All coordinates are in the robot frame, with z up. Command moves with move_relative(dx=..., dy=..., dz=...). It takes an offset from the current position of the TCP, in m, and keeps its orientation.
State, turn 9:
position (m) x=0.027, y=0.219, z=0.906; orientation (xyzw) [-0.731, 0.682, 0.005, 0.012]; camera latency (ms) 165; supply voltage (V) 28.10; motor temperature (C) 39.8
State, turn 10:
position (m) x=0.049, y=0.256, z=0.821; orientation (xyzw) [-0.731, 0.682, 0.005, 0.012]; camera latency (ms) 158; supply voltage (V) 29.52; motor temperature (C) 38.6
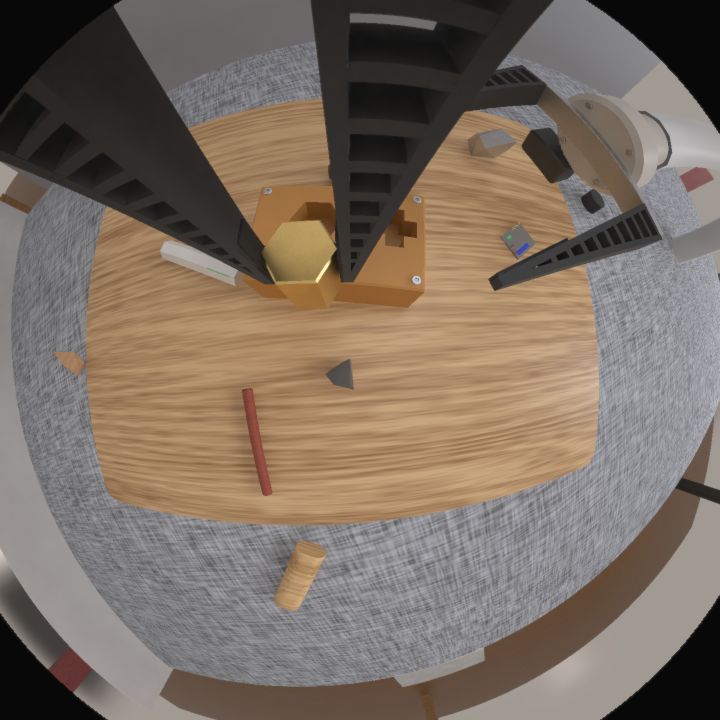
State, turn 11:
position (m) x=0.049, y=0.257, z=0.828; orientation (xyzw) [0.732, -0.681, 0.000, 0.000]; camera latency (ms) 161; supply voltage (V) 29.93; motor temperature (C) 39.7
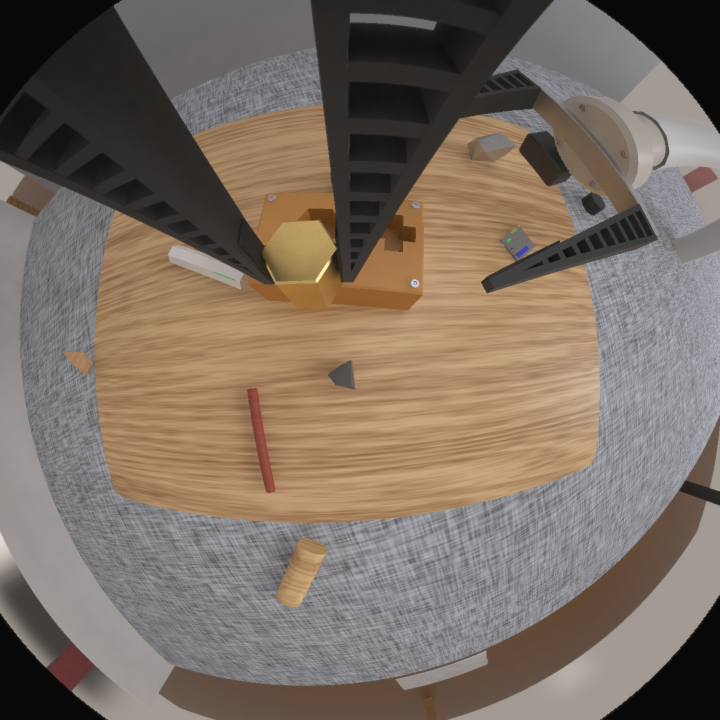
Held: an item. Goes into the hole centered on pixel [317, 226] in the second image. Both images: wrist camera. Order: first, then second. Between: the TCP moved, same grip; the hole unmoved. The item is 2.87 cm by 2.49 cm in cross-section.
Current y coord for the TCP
0.257 m

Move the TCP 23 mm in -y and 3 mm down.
move_relative(dx=0.000, dy=-0.023, dz=-0.003)

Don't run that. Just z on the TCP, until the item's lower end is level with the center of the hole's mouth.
move_relative(dx=0.000, dy=0.000, dz=-0.017)

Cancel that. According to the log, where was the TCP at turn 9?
x=0.027, y=0.219, z=0.906
